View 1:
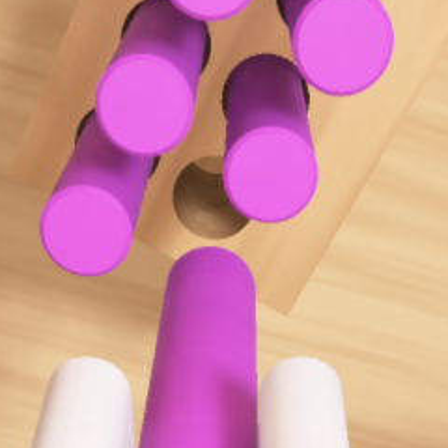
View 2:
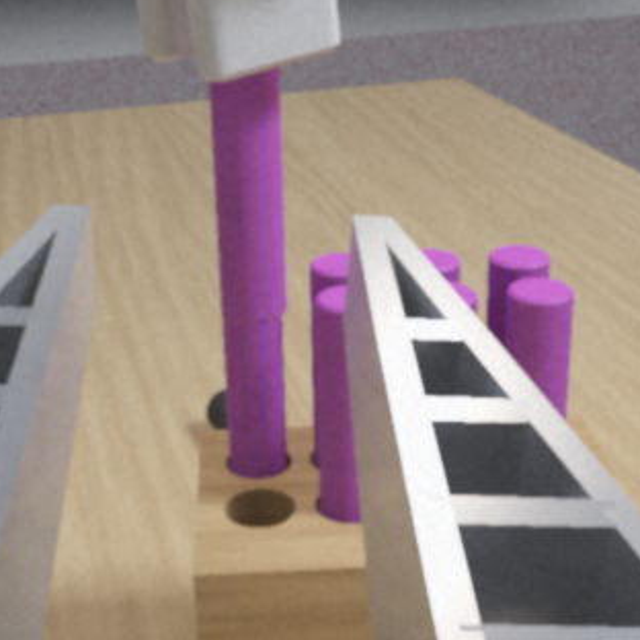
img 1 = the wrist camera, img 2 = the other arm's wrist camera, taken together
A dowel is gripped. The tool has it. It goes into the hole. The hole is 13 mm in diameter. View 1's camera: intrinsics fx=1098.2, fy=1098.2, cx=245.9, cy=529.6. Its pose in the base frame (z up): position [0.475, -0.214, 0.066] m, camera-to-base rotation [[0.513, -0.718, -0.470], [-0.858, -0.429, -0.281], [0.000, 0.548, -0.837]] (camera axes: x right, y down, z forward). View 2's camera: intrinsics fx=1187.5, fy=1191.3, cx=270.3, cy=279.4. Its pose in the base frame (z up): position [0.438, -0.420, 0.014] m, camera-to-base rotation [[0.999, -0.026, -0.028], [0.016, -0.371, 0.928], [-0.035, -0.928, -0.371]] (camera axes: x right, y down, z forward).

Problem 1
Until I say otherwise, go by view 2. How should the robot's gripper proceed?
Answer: It's lined up and straight, so guide it straight in.
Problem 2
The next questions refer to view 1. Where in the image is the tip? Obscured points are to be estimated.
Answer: (210, 288)
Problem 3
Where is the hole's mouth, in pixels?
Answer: (214, 198)
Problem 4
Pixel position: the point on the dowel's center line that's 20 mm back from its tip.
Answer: (205, 354)
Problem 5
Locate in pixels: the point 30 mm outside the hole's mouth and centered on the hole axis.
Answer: (209, 265)
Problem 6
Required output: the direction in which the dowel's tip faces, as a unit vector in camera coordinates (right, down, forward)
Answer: [0.00, -0.55, 0.84]
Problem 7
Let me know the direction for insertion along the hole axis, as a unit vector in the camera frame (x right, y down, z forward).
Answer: [0.00, -0.55, 0.84]
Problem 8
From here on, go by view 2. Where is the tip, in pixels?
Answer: (254, 312)
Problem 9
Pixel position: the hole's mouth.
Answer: (260, 508)
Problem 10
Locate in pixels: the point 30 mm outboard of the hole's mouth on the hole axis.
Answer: (253, 358)
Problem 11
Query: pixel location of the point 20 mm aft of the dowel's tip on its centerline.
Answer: (249, 199)
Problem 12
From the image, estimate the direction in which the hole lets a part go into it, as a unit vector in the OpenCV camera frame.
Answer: [0.03, 0.93, 0.37]
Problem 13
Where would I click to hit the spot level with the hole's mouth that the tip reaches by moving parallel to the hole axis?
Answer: (262, 508)
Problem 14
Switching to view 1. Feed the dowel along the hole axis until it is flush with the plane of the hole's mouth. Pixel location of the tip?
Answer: (217, 197)
